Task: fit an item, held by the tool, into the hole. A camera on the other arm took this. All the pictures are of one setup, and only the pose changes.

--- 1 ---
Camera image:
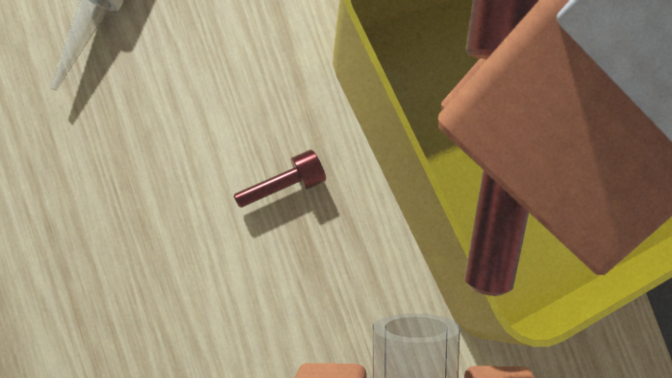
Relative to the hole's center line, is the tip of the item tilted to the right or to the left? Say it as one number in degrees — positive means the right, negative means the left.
-7
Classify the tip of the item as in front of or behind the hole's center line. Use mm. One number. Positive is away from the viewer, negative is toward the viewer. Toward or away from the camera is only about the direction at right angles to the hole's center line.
4.0
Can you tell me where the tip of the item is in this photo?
(487, 287)
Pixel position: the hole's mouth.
(416, 326)
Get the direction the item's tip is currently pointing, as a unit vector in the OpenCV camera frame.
[-0.13, 0.94, 0.33]

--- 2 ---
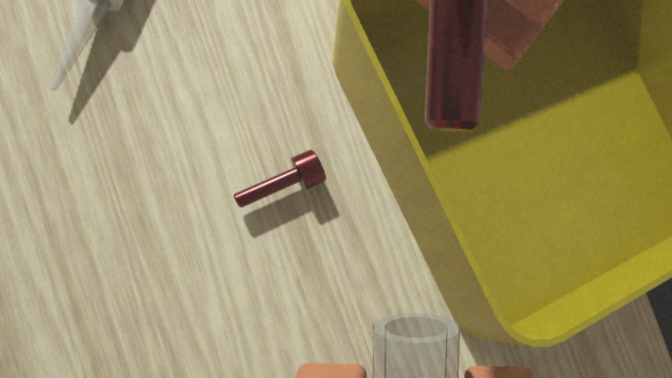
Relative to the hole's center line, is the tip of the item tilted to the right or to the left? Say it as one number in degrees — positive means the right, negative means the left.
-2
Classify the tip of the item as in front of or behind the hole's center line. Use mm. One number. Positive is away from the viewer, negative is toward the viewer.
-1.2
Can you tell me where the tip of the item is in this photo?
(452, 130)
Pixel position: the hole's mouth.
(416, 326)
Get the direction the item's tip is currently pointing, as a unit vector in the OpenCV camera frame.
[-0.04, 0.98, 0.17]

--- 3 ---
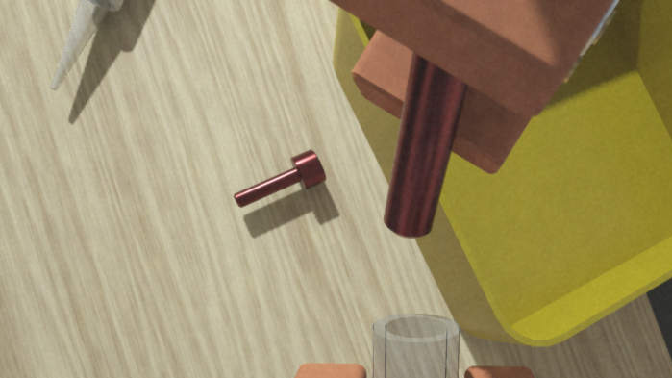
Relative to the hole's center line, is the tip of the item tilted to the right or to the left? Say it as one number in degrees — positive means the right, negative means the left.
-10
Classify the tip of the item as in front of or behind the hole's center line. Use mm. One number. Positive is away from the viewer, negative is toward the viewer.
3.9
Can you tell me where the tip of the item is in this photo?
(406, 227)
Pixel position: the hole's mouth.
(416, 326)
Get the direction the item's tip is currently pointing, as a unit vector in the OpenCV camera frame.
[-0.19, 0.79, 0.58]

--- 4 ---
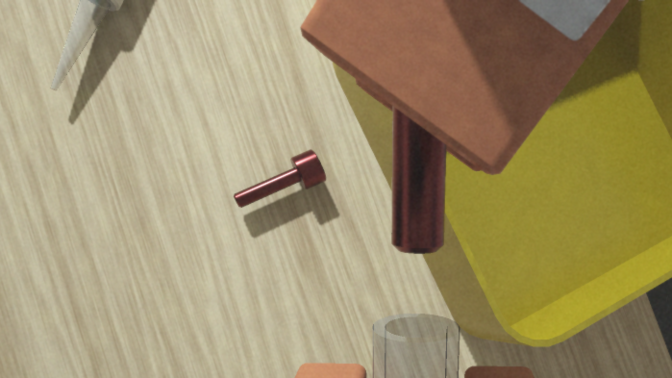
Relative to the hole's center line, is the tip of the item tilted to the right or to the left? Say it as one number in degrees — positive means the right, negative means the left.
0
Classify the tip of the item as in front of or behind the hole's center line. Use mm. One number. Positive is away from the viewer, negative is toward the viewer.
0.0
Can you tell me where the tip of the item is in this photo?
(417, 250)
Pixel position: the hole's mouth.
(416, 326)
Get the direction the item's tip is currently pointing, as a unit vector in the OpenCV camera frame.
[-0.02, 0.99, 0.16]

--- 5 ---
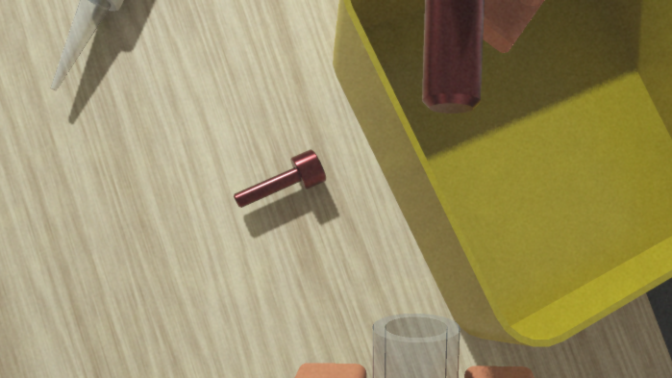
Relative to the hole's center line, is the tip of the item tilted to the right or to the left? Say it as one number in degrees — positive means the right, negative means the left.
-1
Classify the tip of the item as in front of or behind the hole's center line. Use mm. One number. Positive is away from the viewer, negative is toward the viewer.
-3.5
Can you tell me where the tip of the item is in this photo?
(451, 108)
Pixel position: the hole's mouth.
(416, 326)
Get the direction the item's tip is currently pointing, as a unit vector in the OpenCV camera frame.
[-0.03, 1.00, 0.05]

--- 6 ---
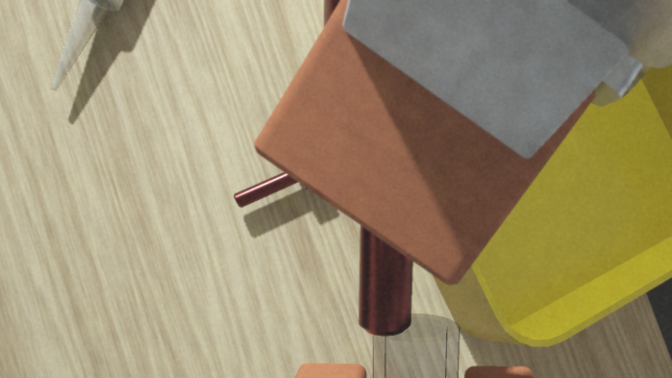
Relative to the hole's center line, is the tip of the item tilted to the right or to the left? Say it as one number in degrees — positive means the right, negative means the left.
-1
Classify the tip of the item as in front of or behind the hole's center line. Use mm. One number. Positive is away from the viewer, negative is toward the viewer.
-1.6
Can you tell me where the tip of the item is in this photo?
(384, 329)
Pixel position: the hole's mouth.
(416, 326)
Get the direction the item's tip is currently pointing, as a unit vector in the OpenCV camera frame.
[-0.03, 0.99, 0.16]

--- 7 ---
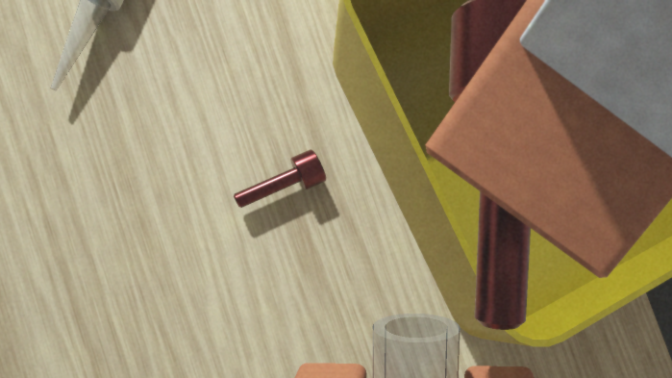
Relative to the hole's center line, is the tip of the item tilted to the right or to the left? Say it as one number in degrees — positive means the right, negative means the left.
0
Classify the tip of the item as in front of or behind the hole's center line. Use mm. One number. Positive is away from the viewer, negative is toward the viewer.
1.6
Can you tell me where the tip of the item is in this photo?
(499, 324)
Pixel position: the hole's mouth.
(416, 326)
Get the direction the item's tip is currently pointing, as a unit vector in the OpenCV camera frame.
[-0.03, 0.99, 0.11]

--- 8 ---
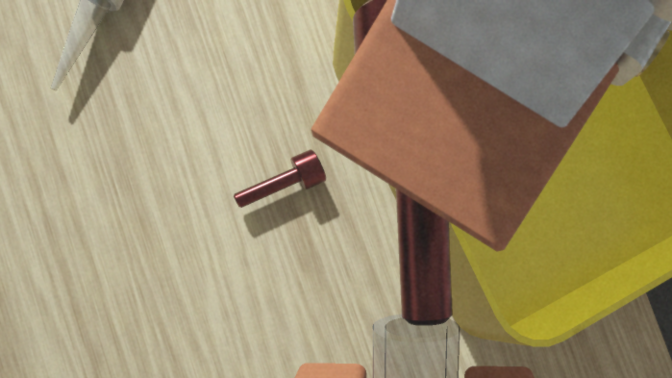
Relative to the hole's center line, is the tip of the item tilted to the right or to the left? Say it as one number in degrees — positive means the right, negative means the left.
4
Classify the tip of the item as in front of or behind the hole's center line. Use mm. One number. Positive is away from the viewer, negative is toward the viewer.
0.2
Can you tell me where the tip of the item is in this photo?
(427, 321)
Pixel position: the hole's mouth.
(416, 326)
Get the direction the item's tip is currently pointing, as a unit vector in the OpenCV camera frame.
[0.04, 1.00, 0.05]
